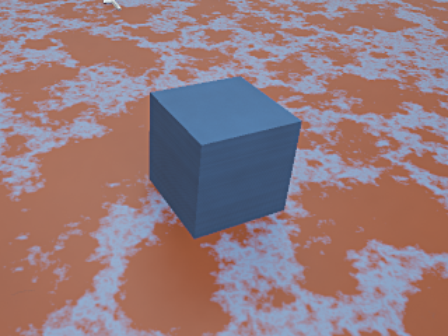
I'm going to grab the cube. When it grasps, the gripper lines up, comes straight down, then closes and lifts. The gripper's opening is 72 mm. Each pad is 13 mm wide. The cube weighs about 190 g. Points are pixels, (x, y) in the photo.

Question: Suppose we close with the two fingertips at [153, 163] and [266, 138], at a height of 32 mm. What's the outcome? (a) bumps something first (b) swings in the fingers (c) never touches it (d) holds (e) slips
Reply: d
